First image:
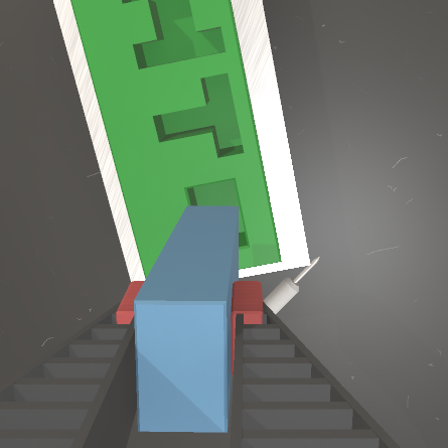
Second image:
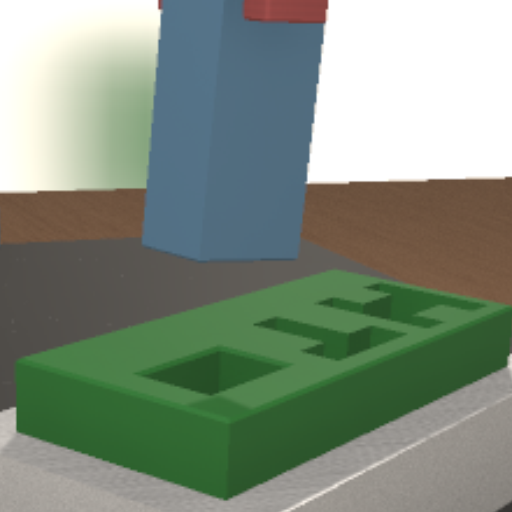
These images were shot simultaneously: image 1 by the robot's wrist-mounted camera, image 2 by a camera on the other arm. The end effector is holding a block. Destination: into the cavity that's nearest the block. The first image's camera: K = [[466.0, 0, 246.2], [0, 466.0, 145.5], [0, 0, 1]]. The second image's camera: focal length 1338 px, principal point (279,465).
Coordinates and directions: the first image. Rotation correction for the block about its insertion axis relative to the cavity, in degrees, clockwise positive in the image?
-11
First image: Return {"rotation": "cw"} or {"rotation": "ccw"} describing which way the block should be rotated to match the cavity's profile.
{"rotation": "ccw"}
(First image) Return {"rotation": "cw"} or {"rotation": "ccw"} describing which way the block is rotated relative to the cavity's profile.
{"rotation": "cw"}
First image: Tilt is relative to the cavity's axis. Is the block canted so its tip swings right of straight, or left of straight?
Right
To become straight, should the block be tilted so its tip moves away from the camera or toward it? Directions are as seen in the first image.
It should be tilted so its tip moves toward the camera.
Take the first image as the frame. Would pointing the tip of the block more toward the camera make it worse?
No
